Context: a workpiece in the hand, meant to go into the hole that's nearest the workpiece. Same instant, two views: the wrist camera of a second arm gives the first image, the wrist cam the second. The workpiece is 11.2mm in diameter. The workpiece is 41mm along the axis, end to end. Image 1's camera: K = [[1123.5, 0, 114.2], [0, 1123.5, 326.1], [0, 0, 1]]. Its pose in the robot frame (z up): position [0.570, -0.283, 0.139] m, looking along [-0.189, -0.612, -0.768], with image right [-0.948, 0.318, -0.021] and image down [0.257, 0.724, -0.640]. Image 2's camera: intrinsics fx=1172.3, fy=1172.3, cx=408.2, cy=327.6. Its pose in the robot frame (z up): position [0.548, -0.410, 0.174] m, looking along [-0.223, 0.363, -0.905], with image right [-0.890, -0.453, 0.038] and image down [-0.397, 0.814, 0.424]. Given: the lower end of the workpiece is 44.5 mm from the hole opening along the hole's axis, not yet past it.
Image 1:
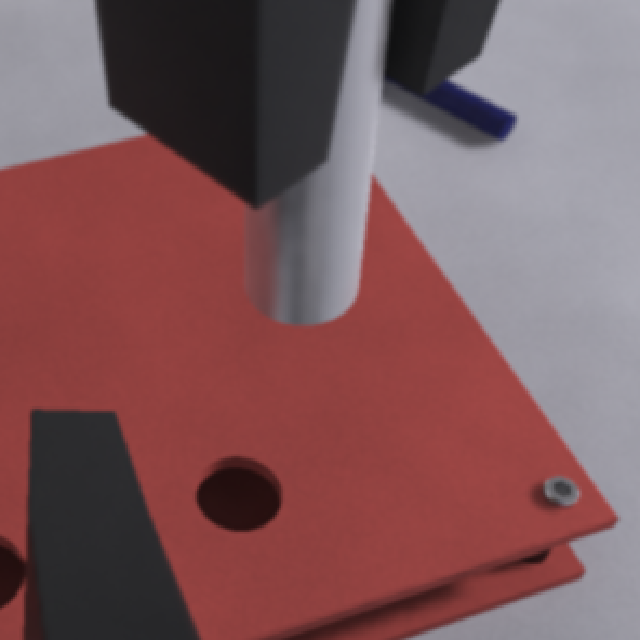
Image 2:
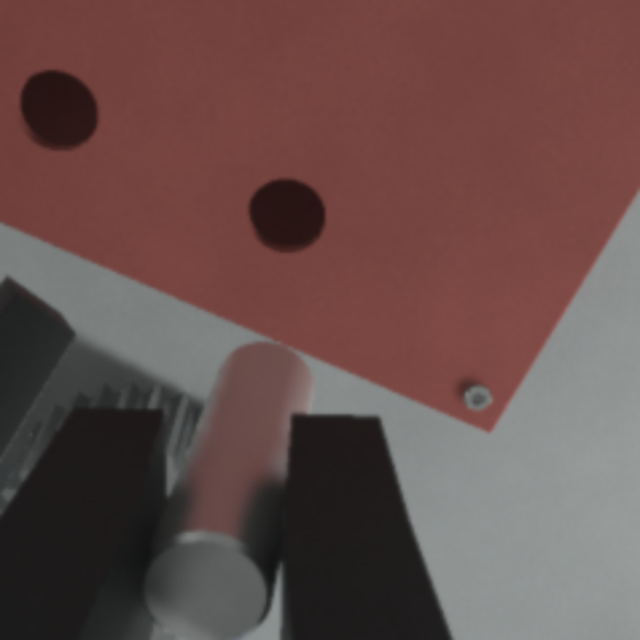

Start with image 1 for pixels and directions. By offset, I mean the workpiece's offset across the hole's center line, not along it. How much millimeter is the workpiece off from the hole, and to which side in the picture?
3.7 mm to the right
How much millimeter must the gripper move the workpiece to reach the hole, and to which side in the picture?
3.7 mm to the left
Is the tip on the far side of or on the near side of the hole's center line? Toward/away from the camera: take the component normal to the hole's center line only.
Near side
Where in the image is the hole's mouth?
(238, 493)
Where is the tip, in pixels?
(300, 286)
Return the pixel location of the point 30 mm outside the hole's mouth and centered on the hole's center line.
(255, 352)
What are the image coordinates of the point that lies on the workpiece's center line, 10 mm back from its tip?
(304, 214)
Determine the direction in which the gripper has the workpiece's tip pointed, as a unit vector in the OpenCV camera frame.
[0.09, 0.64, 0.76]
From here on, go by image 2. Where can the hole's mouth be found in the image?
(286, 216)
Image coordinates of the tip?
(265, 384)
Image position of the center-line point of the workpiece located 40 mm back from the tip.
(206, 589)
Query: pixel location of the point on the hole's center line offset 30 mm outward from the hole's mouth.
(272, 298)
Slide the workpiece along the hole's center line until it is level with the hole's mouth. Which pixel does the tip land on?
(287, 244)
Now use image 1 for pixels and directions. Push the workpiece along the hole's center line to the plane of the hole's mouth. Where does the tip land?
(264, 514)
